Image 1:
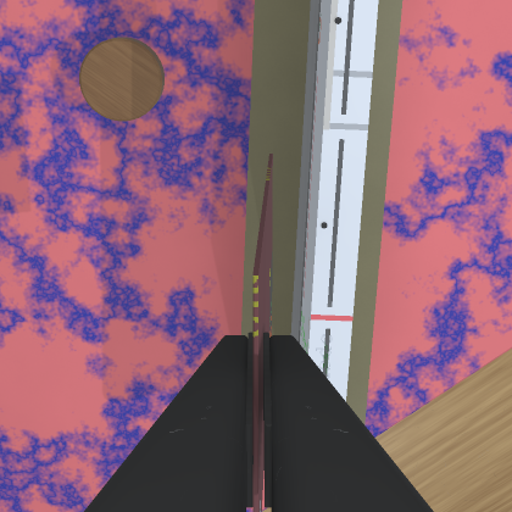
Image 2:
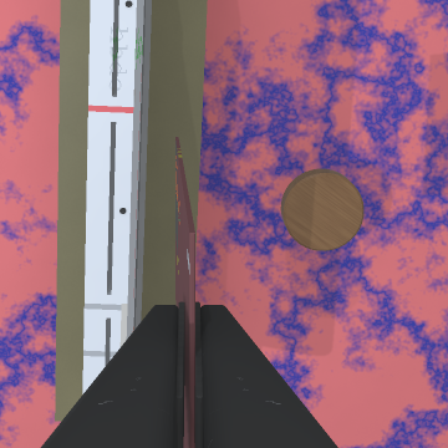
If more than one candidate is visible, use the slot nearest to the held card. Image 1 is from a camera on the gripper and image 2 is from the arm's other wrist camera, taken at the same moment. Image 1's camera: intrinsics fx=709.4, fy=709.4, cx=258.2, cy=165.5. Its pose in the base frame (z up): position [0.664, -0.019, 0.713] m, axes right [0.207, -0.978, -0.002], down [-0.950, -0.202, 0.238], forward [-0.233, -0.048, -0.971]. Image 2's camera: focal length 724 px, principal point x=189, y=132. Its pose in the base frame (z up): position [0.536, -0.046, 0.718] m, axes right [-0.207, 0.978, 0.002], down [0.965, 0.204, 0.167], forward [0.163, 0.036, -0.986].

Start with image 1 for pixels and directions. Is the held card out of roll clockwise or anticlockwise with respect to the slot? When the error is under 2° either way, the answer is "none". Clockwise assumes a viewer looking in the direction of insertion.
anticlockwise
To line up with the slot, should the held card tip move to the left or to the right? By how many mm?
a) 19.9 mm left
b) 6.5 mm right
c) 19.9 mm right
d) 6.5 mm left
c
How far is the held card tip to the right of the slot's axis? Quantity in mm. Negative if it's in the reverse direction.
-19.9
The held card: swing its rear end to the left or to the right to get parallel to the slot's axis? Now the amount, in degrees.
right, 2°
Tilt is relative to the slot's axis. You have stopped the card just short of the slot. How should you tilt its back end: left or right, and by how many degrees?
Right, 2°
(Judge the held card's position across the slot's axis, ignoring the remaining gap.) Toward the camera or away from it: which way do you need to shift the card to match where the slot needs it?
Away
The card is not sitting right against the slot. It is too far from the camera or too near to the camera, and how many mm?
Too near to the camera, by 4.4 mm.
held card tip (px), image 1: x=270, y=246
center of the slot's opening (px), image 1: x=335, y=225
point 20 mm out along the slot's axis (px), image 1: x=342, y=248
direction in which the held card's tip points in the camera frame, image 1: [0.05, -0.24, 0.97]
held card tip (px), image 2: x=177, y=232
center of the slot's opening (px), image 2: x=111, y=210
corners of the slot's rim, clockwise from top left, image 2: x=110, y=124, x=116, y=124, x=111, y=292, x=106, y=292
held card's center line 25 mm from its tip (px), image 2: x=180, y=263
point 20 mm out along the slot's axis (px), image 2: x=103, y=229
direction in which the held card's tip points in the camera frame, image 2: [-0.05, -0.17, 0.99]
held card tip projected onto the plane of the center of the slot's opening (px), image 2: x=178, y=212
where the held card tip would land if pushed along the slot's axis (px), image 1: x=269, y=223
